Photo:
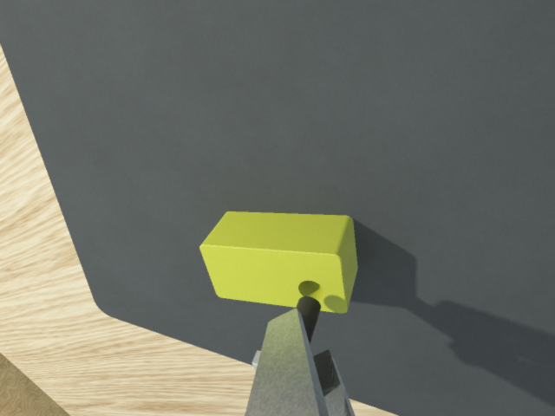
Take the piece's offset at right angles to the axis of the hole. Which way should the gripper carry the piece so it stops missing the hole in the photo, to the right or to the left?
It should carry it to the left.
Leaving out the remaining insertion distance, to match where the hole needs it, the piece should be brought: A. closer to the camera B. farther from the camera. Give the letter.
B
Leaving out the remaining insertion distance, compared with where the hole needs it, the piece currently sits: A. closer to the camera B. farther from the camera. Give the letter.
A
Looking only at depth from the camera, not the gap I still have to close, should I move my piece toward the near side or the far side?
Toward the far side.
